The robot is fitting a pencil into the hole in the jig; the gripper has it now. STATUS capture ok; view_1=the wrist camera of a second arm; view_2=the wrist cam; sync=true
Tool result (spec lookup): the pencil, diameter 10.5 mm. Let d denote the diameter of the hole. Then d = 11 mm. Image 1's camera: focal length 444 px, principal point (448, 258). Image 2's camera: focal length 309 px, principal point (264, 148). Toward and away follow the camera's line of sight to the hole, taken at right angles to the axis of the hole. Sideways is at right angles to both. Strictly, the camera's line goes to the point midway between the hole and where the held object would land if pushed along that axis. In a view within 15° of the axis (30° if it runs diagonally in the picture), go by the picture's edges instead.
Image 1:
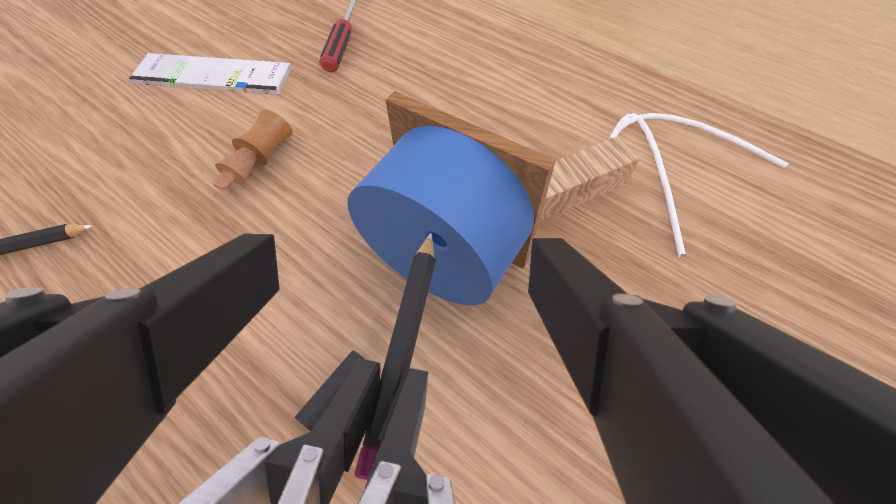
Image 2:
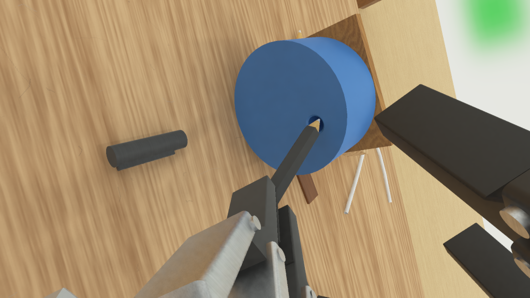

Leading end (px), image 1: (430, 234)
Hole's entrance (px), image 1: (436, 241)
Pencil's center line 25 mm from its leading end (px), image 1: (419, 279)
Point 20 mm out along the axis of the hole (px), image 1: (413, 271)
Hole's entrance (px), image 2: (314, 124)
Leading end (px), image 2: (319, 119)
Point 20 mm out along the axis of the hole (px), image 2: (297, 133)
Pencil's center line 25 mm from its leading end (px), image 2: (303, 144)
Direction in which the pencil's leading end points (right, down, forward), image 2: [0.47, -0.63, 0.62]
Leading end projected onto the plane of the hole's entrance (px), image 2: (319, 119)
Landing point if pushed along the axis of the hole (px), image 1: (431, 233)
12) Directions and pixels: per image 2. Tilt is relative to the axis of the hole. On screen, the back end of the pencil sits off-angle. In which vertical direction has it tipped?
Down
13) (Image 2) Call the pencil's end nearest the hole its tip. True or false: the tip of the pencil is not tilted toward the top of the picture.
False
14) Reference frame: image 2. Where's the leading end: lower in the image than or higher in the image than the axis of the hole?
Higher
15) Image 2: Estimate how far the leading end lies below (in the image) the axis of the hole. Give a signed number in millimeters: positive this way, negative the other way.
-1.8
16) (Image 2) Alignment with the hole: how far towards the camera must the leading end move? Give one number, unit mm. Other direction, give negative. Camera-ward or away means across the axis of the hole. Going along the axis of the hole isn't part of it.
-4.9
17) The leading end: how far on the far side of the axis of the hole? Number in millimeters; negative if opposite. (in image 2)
-4.9
